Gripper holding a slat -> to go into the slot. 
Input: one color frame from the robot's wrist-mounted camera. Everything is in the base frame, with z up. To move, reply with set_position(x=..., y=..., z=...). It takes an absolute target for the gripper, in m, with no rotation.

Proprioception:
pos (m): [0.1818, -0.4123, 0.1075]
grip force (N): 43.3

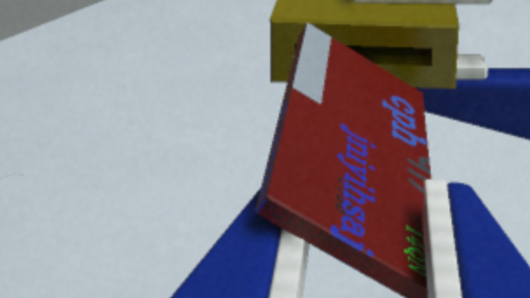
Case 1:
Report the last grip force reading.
43.3 N
